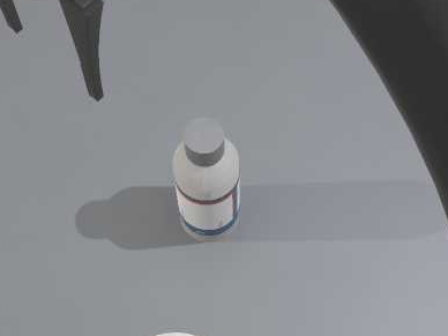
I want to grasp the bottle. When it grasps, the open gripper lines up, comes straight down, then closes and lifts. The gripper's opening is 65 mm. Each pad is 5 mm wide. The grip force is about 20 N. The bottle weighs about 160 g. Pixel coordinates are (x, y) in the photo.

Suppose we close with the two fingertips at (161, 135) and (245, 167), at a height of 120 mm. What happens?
It's held firmly, and lifts cleanly.
